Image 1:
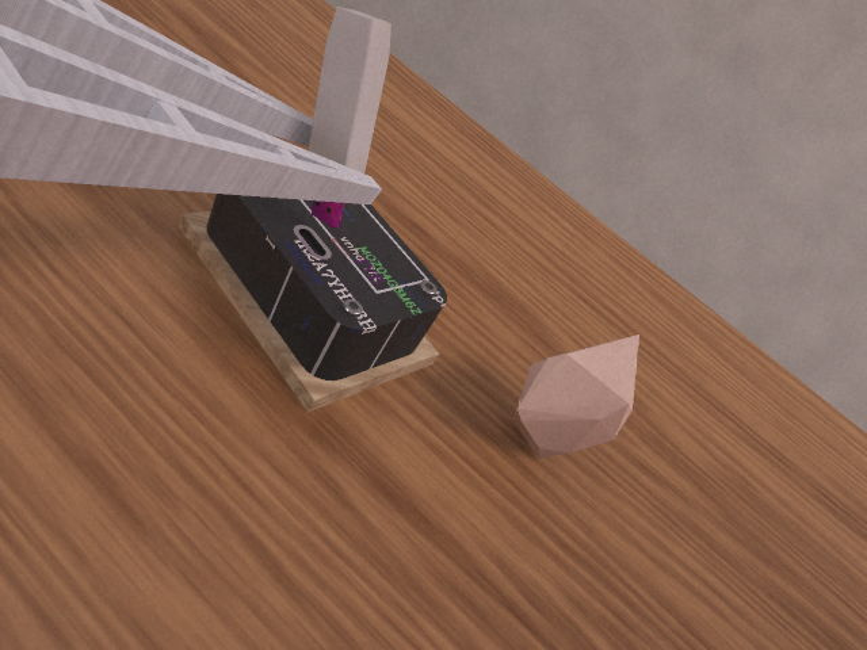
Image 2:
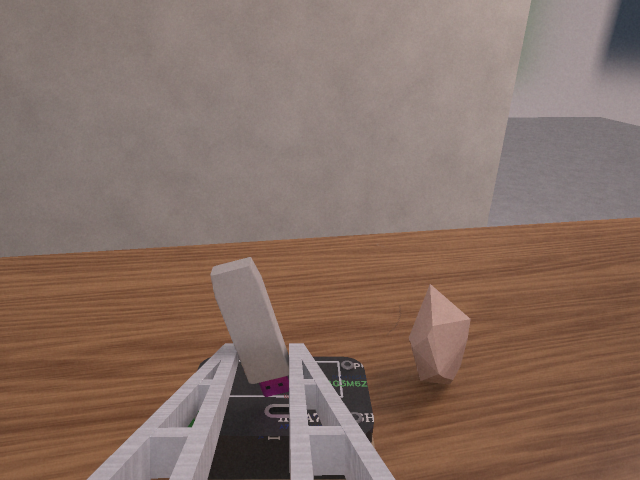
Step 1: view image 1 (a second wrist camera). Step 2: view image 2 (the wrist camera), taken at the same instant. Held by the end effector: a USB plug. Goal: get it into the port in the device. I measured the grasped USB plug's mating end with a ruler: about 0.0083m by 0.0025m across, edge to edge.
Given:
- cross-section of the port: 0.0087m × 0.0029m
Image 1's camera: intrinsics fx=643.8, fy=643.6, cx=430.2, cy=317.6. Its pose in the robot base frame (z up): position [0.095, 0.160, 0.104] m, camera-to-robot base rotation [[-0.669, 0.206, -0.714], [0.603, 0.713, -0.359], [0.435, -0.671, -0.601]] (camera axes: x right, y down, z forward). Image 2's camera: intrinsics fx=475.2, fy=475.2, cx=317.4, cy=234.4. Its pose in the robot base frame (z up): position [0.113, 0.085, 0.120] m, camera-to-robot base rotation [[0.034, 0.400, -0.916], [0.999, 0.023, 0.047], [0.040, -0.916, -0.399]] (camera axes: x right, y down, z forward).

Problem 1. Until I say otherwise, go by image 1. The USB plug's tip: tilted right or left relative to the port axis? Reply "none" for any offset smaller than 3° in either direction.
right
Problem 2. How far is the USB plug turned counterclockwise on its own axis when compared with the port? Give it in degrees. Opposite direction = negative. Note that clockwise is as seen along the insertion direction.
1
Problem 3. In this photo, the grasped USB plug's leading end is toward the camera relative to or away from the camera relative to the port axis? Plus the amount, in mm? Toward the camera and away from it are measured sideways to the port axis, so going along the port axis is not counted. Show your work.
Image 1: tip at (325, 220), port at (312, 242)
Image 2: tip at (277, 392), port at (284, 410)
Let g be the gap along the axis, d the offset away from image 1's camera, and s the offset to the right in image 1
s ≈ 0.6 mm
In image 1 it looks 5.4 mm out along the axis: 0.81 g + 0.59 d = 5.4
In image 2 it looks -1.9 mm across the axis (right is positive): -0.65 d + 0.76 s = -1.9
Solving: g = 4.0 mm, d = 3.6 mm
Answer: away, 3.6 mm
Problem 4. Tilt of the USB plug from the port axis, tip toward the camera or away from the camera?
toward
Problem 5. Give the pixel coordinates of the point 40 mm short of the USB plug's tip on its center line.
(362, 24)
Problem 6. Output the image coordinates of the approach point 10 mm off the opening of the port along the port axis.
(328, 206)
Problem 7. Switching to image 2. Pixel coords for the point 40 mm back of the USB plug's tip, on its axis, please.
(233, 271)
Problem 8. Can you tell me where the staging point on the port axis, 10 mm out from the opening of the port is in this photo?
(284, 382)
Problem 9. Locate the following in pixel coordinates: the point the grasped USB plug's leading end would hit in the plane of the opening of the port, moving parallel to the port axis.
(277, 402)
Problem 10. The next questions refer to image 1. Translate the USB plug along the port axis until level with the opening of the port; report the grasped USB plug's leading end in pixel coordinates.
(318, 234)
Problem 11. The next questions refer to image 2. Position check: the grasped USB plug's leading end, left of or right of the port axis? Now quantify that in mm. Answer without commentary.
left, 1.9 mm
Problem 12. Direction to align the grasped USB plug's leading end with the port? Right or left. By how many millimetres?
right, 1.9 mm
